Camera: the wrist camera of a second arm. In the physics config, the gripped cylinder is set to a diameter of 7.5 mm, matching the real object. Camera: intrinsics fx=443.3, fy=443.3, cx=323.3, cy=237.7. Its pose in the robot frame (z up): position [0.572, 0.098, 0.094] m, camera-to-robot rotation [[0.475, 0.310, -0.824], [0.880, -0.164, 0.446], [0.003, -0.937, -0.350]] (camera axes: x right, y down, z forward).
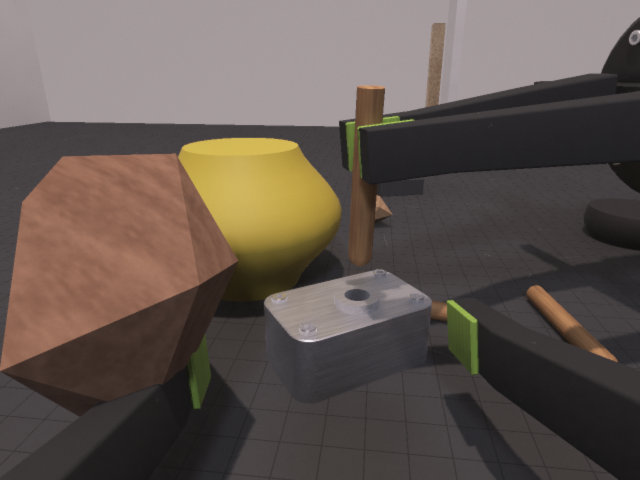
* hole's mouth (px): (357, 294)
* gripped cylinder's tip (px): (359, 264)
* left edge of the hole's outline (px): (344, 294)
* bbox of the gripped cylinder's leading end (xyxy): [354, 261, 364, 267]
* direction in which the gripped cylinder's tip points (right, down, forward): [-0.02, 0.90, 0.44]
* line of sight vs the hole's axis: 62°
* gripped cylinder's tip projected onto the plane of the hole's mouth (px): (358, 295)
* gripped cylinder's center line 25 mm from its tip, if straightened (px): (361, 188)

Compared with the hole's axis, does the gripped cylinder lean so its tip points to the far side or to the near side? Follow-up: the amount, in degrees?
far side, 5°

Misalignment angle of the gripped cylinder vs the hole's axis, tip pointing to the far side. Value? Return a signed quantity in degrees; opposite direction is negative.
5

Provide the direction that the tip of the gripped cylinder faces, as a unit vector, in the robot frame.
[-0.09, 0.03, -1.00]

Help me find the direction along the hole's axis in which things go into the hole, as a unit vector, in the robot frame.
[0.00, 0.00, -1.00]

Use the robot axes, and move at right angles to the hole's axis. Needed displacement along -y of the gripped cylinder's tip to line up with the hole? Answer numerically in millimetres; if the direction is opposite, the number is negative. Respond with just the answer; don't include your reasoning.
0.0
